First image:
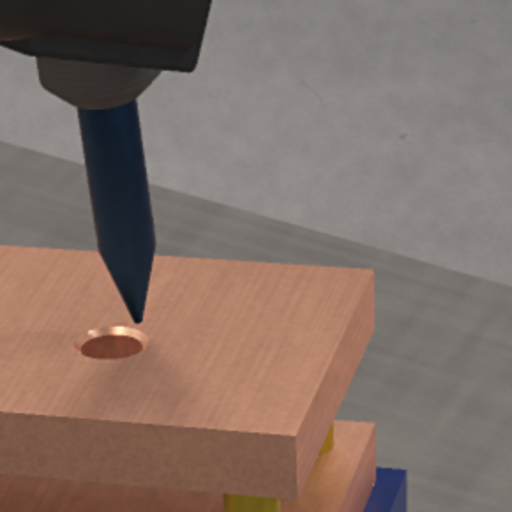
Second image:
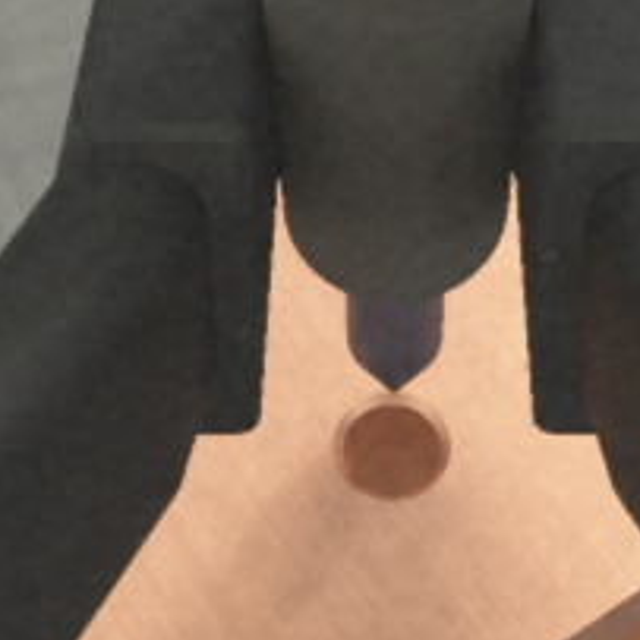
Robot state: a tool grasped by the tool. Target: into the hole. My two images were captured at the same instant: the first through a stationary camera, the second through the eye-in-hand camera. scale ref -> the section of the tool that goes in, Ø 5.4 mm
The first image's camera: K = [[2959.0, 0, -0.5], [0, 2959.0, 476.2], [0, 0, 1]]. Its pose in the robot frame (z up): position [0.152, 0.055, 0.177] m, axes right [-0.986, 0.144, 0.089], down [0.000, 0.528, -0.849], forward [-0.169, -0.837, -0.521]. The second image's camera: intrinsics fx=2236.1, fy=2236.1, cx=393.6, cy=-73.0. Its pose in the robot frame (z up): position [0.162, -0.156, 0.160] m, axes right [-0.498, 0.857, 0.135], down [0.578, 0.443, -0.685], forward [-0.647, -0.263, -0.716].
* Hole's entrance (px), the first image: [111, 342]
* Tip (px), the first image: [138, 321]
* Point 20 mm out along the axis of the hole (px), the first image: [99, 140]
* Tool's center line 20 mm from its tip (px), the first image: [110, 127]
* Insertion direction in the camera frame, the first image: [0.07, 0.88, 0.48]
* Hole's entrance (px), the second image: [392, 445]
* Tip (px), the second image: [394, 386]
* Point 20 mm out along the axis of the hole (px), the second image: [390, 273]
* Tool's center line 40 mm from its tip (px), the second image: [397, 54]
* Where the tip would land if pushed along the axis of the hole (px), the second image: [394, 394]
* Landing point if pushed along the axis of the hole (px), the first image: [138, 331]
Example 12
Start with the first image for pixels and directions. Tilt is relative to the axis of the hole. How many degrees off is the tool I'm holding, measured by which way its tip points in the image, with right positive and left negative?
4°
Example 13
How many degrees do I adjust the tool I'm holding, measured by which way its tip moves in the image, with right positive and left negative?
-4°
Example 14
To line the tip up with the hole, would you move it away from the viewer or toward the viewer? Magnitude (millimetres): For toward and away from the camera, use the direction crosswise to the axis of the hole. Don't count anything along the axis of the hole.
Toward, 2.0 mm
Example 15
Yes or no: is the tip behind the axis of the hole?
Yes
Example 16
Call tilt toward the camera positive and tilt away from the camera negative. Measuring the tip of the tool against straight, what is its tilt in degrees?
-4°
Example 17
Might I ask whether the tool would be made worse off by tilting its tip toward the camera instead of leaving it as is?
No
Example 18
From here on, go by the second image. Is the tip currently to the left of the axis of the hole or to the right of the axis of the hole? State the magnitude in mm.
Right, 0.2 mm
